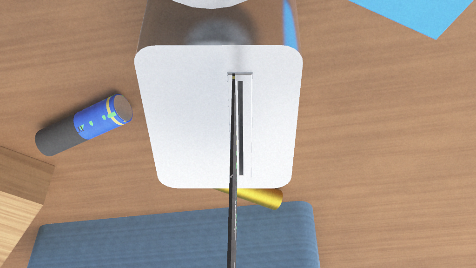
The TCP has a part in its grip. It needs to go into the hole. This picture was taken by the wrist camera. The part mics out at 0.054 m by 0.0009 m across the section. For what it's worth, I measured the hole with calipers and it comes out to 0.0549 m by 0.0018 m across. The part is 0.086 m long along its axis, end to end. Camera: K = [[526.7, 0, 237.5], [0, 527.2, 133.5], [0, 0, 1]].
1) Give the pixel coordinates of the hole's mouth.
(240, 133)
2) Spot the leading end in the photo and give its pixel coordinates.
(235, 129)
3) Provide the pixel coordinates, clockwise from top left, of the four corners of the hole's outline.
(237, 82), (242, 82), (243, 174), (239, 174)
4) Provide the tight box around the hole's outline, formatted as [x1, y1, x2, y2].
[237, 82, 243, 174]
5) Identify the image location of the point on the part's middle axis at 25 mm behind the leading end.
(234, 184)
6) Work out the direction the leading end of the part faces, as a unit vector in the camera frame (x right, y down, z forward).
[0.01, -0.74, 0.67]
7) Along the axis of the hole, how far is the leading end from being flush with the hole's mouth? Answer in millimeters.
10.9 mm
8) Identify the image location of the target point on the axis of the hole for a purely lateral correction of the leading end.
(240, 154)
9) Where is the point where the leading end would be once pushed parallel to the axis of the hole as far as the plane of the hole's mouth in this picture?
(235, 107)
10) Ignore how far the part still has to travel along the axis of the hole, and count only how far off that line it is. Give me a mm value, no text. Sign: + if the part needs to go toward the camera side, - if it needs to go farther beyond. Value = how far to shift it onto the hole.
-14.1
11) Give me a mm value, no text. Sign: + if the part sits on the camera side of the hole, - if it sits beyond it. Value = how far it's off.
14.1
